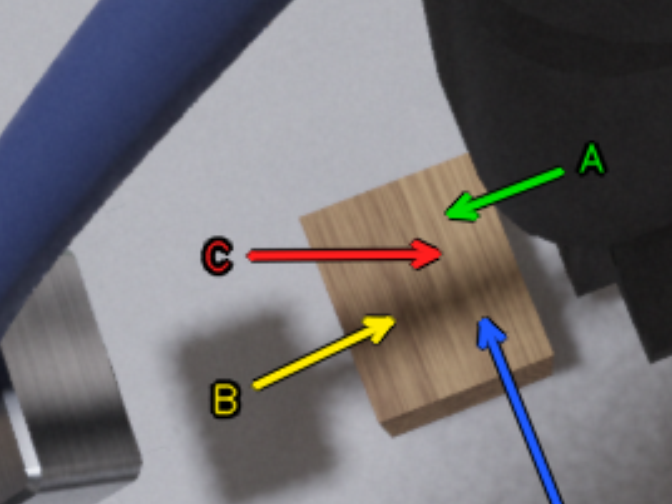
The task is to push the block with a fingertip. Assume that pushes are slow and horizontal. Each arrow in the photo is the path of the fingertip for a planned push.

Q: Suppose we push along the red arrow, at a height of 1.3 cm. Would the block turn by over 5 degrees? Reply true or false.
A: true
